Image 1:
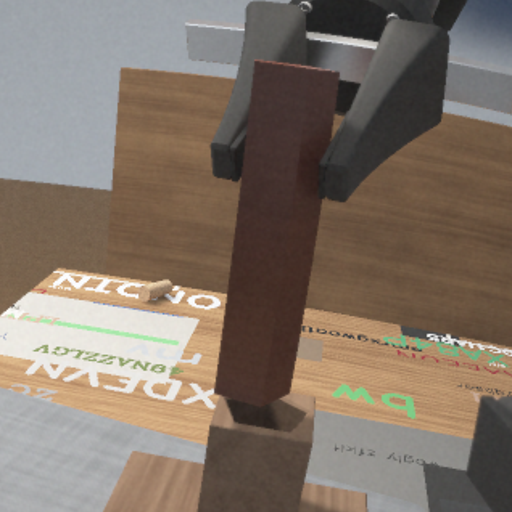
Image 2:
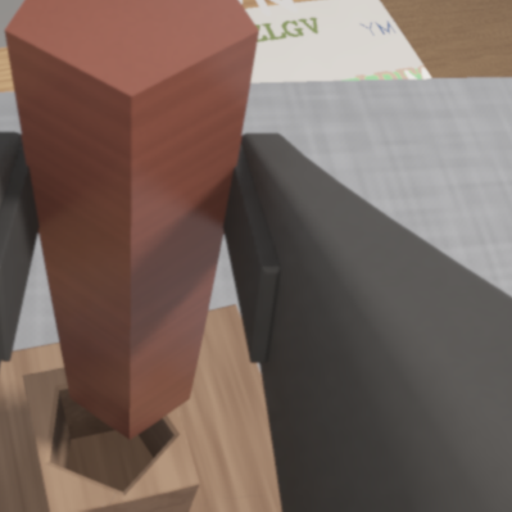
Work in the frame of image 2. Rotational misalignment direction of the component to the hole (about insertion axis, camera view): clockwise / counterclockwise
clockwise
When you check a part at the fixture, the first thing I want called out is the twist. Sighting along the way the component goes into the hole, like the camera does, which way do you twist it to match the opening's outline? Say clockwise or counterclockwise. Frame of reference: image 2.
counterclockwise
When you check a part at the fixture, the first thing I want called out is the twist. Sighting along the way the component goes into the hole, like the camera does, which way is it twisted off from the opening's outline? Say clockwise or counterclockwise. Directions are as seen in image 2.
clockwise
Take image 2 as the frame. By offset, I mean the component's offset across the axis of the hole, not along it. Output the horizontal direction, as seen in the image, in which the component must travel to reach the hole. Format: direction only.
left
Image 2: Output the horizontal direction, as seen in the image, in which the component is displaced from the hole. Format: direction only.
right
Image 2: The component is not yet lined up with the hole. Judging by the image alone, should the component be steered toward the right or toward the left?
Toward the left
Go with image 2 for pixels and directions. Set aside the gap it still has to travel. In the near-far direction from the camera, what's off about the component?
It's too far from the camera.
